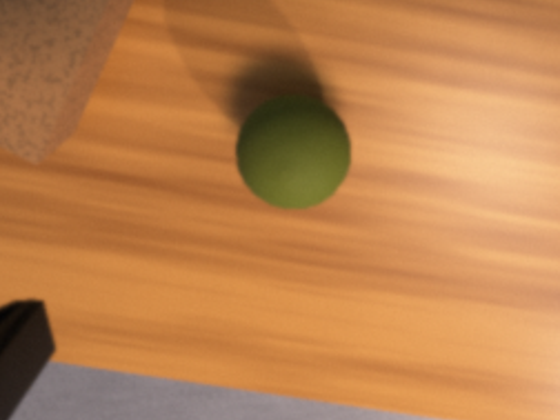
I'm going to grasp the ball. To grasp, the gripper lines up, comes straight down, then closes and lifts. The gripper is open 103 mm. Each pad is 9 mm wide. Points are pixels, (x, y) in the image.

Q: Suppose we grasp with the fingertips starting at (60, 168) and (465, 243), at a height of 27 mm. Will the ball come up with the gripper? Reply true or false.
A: false
